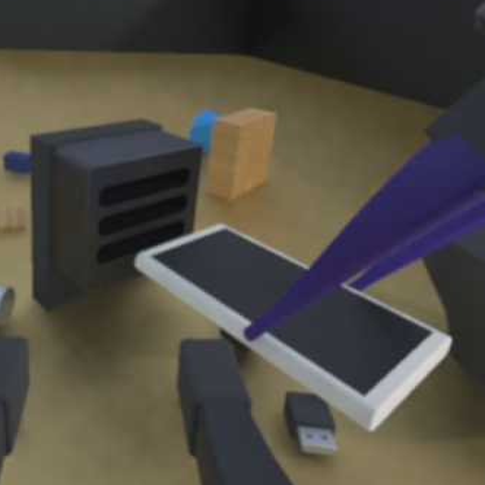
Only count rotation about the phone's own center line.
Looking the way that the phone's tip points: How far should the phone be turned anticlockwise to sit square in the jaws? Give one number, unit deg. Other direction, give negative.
-10

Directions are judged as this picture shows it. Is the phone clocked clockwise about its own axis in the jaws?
no

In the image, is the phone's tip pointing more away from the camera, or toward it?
away

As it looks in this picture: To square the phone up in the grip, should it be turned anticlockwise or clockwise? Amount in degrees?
clockwise, 10 deg
